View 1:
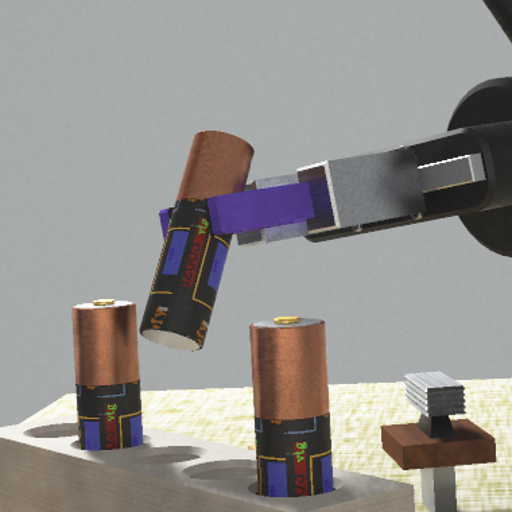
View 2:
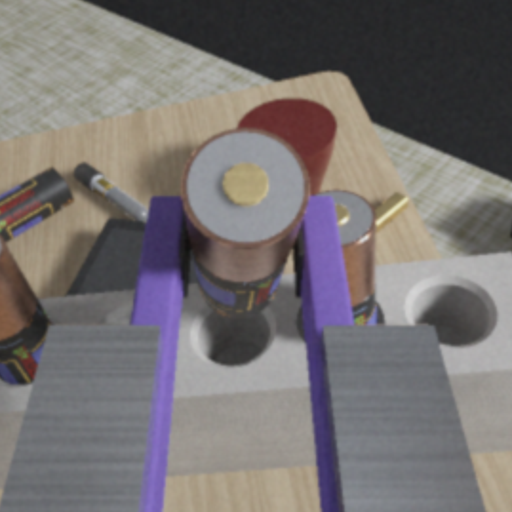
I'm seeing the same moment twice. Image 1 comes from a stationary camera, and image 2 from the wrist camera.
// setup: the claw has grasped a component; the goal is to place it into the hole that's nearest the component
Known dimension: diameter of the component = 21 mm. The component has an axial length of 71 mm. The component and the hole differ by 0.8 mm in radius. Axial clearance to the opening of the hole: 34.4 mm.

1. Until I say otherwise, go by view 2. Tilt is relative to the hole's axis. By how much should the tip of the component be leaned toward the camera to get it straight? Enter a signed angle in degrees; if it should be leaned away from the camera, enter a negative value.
28°
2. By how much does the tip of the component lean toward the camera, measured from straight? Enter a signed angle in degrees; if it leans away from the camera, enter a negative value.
-28°
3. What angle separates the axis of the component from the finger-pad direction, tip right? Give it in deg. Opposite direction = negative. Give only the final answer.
-1
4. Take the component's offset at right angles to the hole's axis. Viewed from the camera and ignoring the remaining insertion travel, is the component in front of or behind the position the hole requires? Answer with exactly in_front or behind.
in_front
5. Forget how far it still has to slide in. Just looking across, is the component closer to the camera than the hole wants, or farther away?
closer
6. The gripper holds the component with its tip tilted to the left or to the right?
The tip is tilted to the left.
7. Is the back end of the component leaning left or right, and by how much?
Right, 3°
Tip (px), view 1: [170, 340]
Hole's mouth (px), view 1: [165, 454]
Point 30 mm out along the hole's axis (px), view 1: [160, 358]
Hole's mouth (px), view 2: [232, 330]
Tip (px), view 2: [238, 278]
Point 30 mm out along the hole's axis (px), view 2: [217, 268]
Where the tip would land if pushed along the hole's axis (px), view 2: [254, 351]
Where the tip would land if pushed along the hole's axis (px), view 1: [176, 447]
